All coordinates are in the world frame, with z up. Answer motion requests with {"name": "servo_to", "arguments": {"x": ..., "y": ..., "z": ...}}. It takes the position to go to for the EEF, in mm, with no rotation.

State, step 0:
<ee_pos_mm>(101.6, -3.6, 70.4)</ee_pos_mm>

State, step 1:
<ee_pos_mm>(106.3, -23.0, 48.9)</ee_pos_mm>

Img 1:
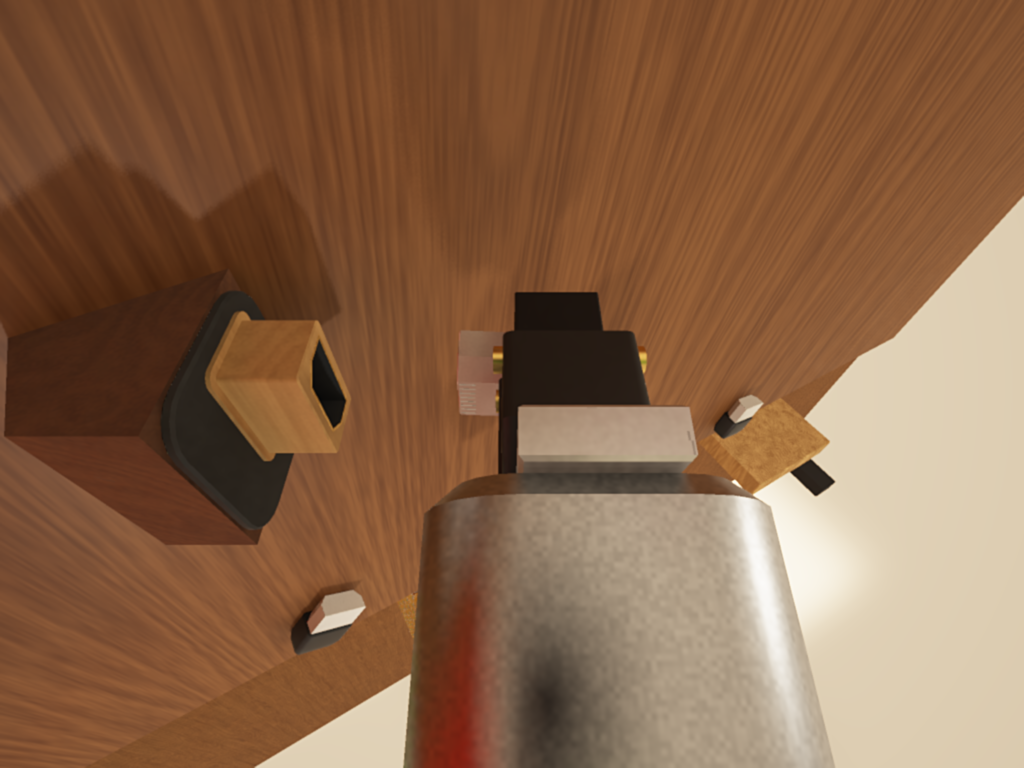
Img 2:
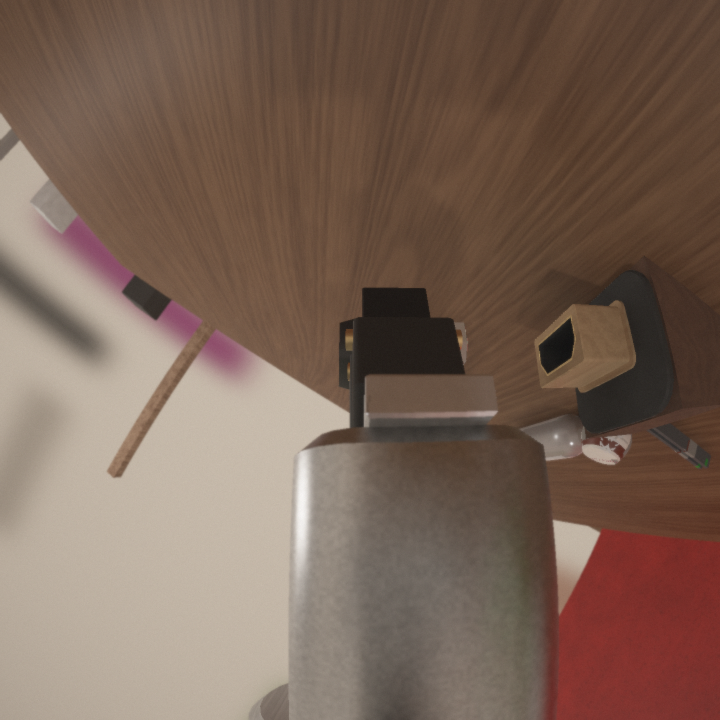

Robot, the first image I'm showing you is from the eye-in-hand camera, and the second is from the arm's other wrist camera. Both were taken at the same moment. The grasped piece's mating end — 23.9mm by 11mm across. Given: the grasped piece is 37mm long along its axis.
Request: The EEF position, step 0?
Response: (101.6, -3.6, 70.4)
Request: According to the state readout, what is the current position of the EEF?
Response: (106.3, -23.0, 48.9)
